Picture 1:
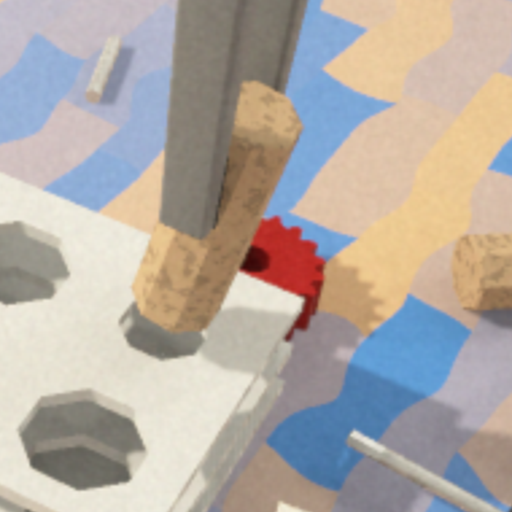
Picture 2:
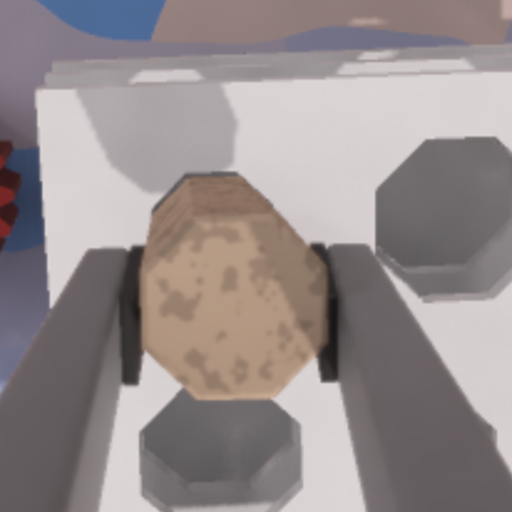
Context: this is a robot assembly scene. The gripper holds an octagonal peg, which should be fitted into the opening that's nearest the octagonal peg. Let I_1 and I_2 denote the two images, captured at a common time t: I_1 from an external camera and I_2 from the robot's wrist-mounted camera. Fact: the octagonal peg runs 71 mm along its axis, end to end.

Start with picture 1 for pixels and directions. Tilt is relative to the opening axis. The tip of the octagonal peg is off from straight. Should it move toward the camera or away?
toward
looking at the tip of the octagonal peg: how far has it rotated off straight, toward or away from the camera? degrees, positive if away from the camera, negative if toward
+2.9°
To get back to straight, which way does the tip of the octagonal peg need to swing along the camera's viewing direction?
Toward the camera
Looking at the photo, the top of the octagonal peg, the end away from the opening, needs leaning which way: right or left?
left
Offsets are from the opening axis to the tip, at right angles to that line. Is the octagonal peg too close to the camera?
Yes.
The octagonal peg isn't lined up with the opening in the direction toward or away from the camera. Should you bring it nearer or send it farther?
Farther
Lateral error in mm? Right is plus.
1.7 mm
